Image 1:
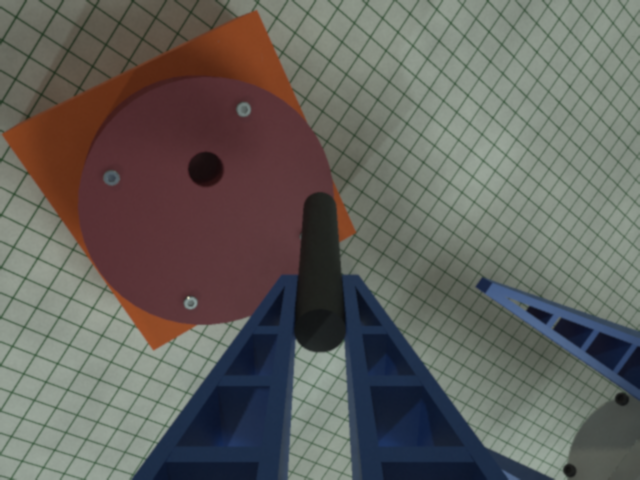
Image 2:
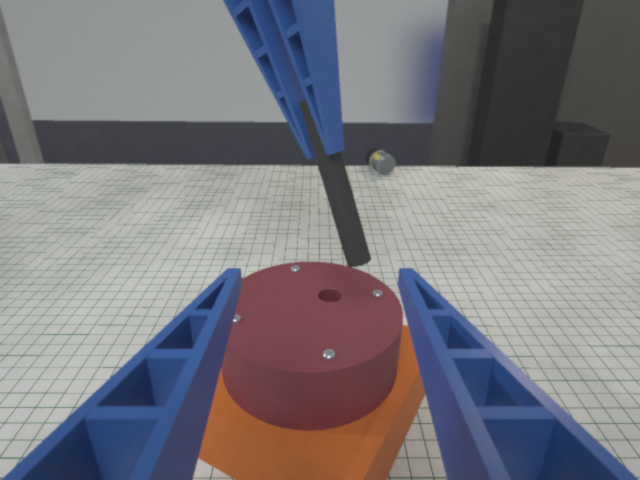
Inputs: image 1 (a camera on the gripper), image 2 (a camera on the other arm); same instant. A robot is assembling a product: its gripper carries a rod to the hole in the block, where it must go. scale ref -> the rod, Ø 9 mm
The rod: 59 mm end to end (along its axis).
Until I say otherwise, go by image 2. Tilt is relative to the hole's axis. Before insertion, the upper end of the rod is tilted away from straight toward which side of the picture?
Left

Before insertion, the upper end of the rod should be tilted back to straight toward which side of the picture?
Right

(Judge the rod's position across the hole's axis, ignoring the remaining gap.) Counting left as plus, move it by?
11 mm

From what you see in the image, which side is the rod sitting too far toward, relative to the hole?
The right

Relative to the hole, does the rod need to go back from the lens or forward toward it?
Back from the lens, 24 mm.

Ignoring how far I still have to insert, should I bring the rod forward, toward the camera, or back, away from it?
I should bring it back.

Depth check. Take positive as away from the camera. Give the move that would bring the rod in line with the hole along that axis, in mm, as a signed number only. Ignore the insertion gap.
+24

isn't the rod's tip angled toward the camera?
yes

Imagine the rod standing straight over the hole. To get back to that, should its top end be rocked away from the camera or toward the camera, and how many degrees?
Toward the camera, 11 degrees.

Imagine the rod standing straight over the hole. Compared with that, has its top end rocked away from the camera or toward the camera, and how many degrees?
Away from the camera, 11 degrees.
